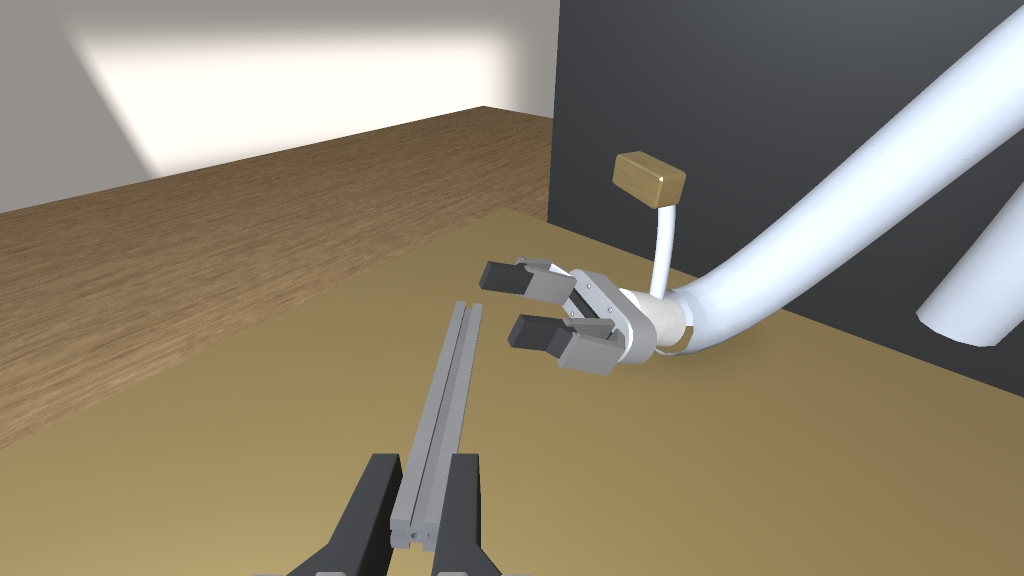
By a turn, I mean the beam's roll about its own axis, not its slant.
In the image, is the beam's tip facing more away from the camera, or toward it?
Away
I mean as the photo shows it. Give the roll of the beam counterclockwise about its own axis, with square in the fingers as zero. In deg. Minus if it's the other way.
-9
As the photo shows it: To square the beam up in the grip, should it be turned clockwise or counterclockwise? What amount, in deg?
9 degrees counterclockwise
